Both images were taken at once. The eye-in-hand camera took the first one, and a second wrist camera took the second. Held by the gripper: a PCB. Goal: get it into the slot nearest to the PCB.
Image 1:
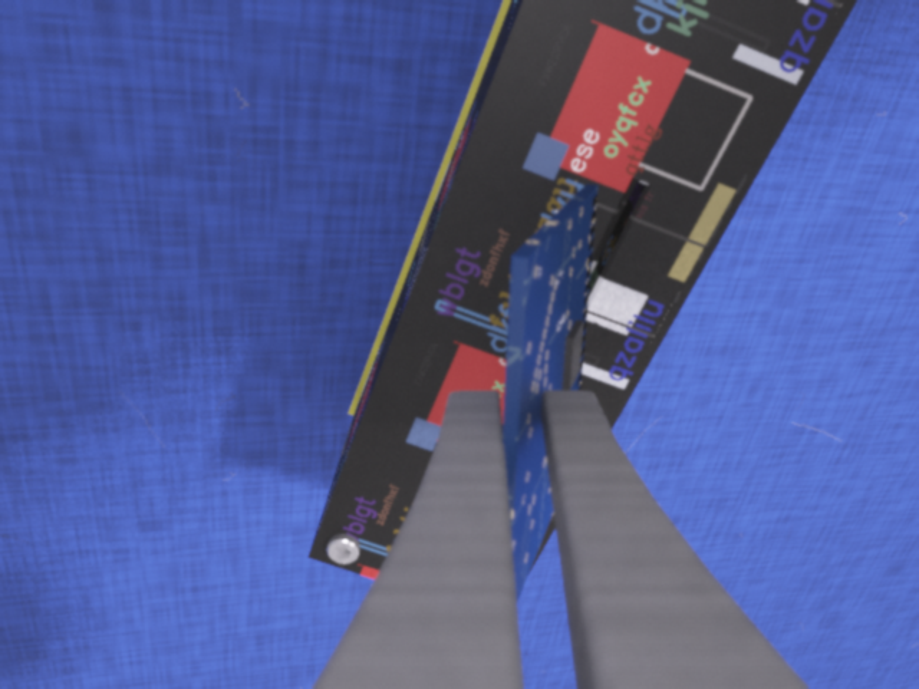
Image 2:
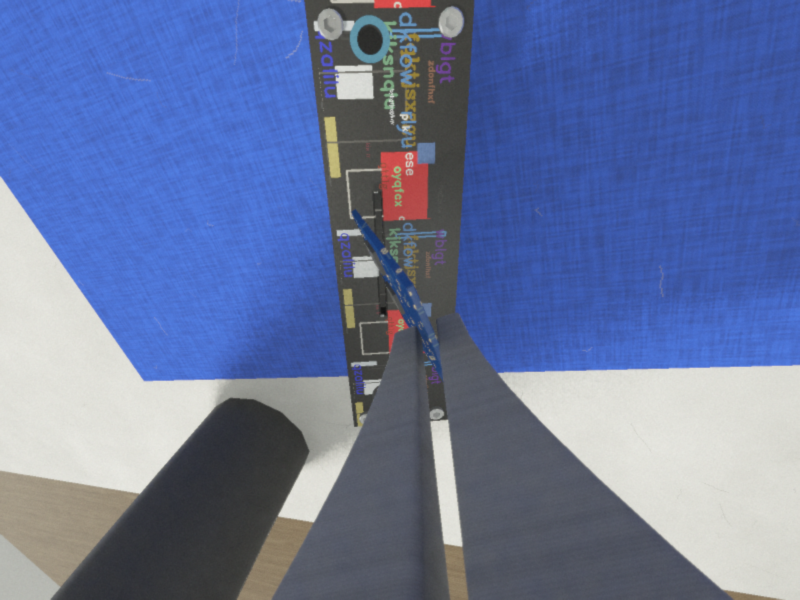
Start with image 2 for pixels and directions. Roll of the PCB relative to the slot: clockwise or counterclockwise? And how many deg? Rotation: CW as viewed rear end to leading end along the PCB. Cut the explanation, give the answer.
21° counterclockwise
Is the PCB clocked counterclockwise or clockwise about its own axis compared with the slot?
counterclockwise
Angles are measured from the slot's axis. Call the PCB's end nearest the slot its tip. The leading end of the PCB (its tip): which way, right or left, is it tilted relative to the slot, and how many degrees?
Left, 16°
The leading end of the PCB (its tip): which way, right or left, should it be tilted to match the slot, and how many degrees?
Right, 16°
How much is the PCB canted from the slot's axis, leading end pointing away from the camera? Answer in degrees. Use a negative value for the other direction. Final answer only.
-3
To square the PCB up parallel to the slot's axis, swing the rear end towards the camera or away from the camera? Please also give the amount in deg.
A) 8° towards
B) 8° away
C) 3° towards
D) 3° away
C
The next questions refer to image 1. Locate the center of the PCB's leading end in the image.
(580, 328)
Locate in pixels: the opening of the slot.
(578, 307)
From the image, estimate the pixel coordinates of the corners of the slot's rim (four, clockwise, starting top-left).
(634, 180), (646, 185), (529, 416), (518, 412)
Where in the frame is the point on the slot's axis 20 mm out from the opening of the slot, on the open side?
(587, 373)
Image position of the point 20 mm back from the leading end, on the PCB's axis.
(552, 379)
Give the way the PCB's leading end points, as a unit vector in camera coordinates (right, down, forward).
[0.30, -0.33, 0.89]
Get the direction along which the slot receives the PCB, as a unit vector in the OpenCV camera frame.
[0.07, -0.47, 0.88]
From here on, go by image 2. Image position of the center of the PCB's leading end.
(381, 269)
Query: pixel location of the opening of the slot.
(381, 259)
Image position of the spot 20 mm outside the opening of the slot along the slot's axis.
(383, 291)
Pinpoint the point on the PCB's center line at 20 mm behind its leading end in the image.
(405, 304)
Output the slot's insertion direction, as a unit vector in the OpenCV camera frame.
[-0.07, -0.51, 0.85]
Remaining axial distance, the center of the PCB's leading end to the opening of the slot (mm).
6.9 mm
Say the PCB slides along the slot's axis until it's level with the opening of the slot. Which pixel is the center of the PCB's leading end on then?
(381, 259)
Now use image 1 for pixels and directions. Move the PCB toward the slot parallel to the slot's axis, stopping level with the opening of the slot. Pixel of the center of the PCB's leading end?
(577, 307)
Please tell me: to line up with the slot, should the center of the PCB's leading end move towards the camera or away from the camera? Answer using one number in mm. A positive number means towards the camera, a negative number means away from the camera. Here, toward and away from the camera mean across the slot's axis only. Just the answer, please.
0.0
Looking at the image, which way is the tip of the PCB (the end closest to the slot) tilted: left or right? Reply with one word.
right
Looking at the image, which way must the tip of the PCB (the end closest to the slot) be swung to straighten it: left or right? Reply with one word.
left
